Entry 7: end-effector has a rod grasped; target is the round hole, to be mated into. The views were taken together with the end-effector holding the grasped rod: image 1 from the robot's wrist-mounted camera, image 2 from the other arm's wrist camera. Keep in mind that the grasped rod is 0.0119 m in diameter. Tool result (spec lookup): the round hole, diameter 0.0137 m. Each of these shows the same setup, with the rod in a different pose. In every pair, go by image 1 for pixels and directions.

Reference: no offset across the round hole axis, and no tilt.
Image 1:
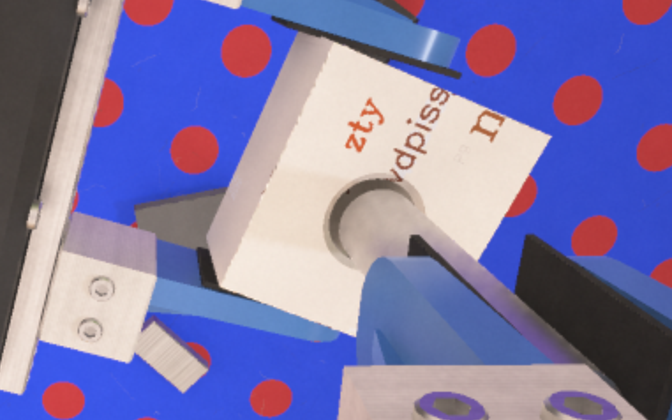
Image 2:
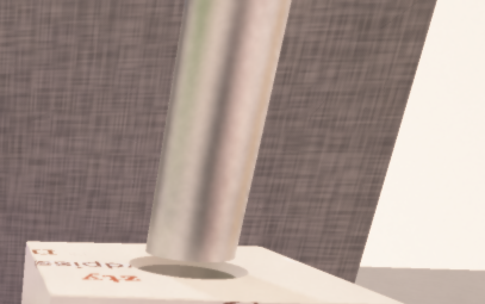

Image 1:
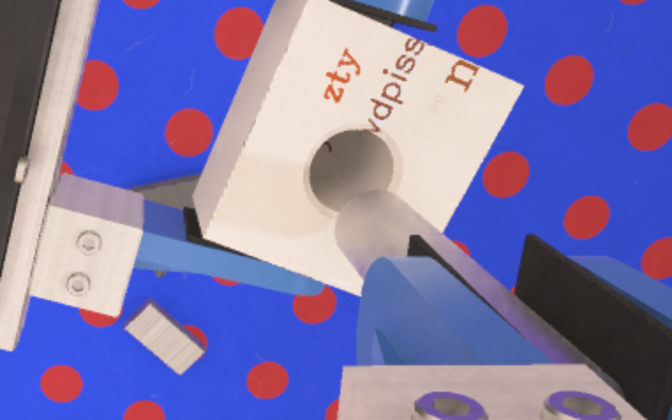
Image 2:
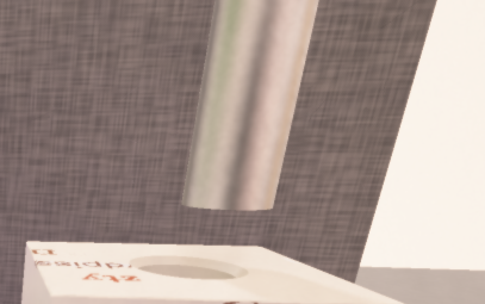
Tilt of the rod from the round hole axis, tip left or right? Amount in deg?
Left, 1 degree
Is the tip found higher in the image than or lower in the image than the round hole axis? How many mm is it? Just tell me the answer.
Lower, 6.4 mm
